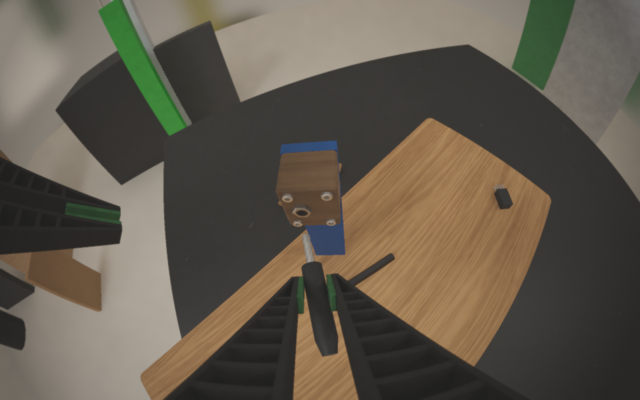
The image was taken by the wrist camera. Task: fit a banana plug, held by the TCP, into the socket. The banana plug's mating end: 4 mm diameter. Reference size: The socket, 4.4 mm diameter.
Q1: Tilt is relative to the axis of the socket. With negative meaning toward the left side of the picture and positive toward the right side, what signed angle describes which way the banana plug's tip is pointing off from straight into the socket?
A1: -12°
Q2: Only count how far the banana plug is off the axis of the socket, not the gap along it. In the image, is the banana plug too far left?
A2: No
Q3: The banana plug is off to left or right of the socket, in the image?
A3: Right
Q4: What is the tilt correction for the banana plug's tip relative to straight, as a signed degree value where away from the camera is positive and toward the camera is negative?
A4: -9°
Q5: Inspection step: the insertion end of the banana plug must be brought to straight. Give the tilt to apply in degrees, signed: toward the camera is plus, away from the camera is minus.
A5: 9°
